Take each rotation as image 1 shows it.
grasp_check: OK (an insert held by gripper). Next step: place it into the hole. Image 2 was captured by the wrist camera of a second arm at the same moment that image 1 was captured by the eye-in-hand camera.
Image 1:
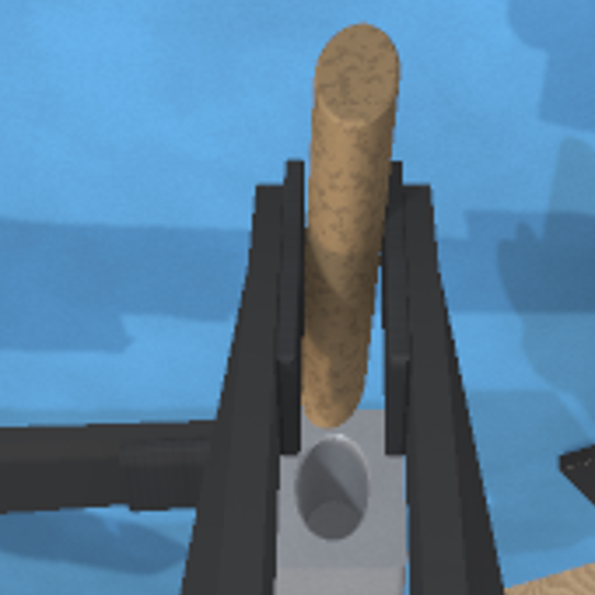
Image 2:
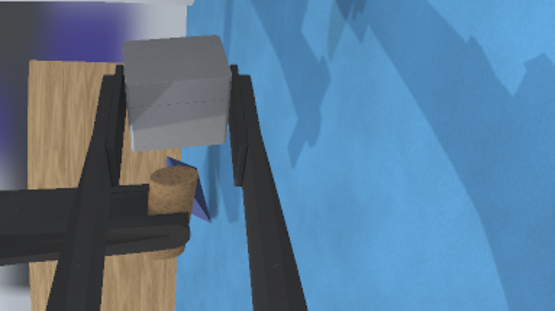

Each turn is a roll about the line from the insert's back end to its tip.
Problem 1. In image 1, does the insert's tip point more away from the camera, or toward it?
away

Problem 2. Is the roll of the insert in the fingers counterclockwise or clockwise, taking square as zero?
clockwise

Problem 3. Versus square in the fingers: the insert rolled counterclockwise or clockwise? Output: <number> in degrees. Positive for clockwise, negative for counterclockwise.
7

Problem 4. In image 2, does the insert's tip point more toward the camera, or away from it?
toward
